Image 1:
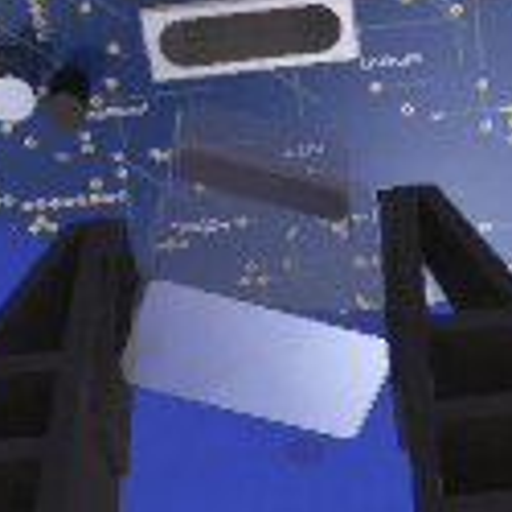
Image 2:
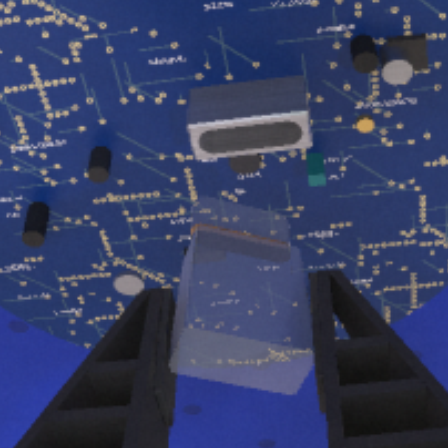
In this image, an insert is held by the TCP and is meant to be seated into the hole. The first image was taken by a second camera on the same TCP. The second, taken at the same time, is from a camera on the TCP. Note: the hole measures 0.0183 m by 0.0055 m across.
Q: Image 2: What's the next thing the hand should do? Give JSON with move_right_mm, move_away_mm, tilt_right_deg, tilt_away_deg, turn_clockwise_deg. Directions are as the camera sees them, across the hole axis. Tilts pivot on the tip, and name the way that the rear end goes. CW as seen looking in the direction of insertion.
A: {"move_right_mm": 1.7, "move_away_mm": -0.3, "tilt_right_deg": 0, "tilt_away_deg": 1, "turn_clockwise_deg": -26}
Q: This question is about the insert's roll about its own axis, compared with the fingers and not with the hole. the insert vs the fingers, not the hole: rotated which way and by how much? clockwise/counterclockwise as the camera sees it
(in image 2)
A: clockwise, 26°
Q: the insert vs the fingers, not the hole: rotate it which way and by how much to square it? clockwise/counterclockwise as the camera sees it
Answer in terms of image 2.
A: counterclockwise, 26°
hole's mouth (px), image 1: (250, 36)
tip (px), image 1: (263, 133)
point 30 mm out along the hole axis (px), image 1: (239, 213)
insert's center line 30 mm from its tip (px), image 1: (255, 357)
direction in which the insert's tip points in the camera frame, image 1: [0.00, -0.59, 0.80]
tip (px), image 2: (241, 211)
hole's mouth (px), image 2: (250, 137)
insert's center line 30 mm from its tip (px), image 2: (242, 359)
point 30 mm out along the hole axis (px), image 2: (252, 263)
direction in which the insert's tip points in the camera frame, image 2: [-0.03, -0.74, 0.68]
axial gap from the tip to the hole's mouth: 18 mm
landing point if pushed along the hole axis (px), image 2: (240, 139)
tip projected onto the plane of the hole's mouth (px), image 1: (267, 33)
